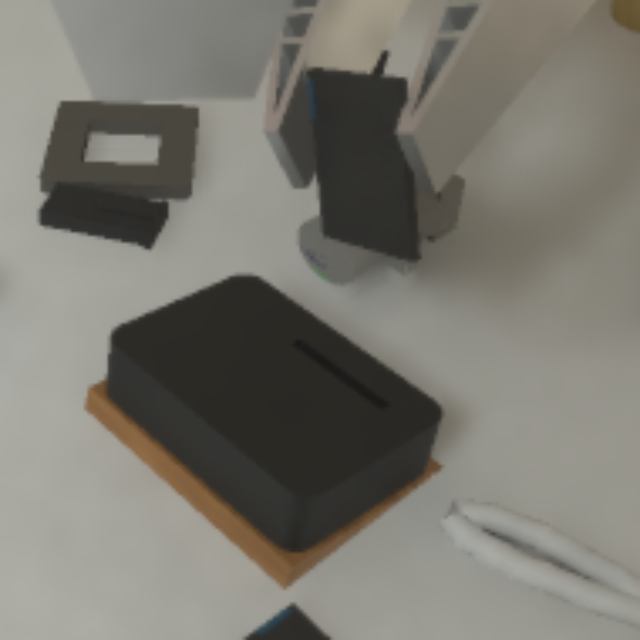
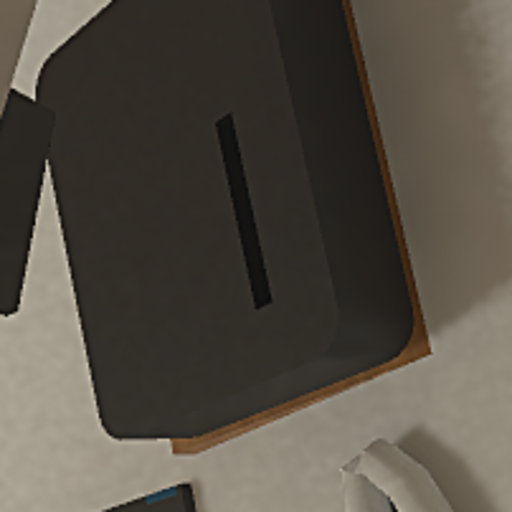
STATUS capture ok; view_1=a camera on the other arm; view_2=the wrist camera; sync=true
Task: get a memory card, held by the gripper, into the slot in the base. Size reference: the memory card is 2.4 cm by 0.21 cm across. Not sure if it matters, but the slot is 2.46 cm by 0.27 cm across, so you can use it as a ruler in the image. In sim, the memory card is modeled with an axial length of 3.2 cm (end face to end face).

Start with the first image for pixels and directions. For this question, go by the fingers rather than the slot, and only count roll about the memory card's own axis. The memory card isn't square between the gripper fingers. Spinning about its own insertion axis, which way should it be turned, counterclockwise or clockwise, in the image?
counterclockwise
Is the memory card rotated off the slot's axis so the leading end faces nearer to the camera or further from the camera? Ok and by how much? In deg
nearer, 12 deg
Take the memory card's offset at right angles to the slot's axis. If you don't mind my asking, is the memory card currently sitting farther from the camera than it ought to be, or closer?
closer
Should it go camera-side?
No.
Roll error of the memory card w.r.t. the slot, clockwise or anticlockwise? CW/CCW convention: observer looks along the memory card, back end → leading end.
clockwise
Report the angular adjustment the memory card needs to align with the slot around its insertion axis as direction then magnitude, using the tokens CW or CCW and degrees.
CCW 8
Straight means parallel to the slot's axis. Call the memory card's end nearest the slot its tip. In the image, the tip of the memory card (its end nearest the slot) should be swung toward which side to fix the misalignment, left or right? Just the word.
left
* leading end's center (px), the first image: (369, 247)
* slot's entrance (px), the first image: (339, 373)
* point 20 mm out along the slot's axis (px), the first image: (358, 292)
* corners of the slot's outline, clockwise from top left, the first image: (290, 343), (300, 339), (390, 404), (381, 410)
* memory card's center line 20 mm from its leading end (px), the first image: (360, 140)
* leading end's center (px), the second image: (32, 214)
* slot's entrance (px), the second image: (243, 211)
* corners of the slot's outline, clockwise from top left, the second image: (215, 122), (231, 111), (272, 302), (255, 310)
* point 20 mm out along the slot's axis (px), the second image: (124, 198)
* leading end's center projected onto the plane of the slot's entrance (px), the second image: (232, 233)
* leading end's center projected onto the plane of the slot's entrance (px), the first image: (338, 382)
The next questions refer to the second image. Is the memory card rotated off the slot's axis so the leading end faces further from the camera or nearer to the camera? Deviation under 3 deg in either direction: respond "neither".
nearer
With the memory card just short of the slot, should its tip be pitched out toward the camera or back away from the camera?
Back away from the camera
